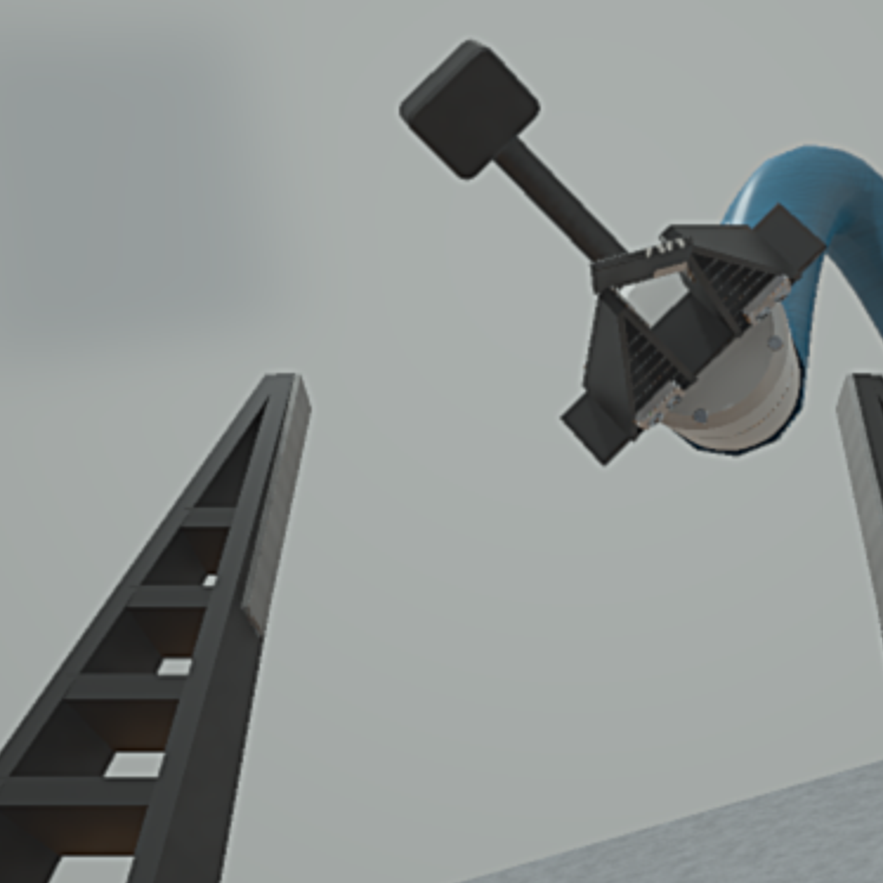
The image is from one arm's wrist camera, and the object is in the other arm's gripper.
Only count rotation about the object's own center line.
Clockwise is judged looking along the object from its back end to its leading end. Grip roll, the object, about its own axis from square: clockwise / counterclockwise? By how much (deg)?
28° counterclockwise
